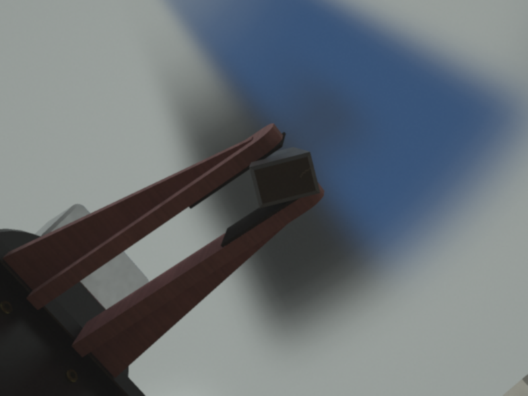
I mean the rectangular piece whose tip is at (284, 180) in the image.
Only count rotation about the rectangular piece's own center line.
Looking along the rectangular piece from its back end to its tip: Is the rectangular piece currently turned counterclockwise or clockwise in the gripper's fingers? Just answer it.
counterclockwise
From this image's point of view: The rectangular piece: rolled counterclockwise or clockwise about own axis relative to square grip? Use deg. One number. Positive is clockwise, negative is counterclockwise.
23
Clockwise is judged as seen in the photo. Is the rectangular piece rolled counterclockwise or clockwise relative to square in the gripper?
clockwise
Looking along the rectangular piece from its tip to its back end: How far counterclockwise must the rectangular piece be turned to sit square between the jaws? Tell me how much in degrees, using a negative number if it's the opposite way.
23
